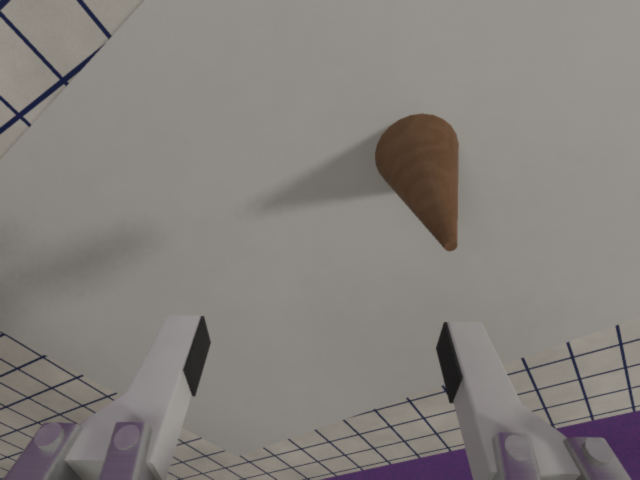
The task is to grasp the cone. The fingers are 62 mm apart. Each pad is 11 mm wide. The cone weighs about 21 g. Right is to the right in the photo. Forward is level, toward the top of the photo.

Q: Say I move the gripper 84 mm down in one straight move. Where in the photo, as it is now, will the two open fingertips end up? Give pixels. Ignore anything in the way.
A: (255, 176) and (398, 178)

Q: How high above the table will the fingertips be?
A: 30 mm

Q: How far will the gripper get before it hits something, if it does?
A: About 46 mm
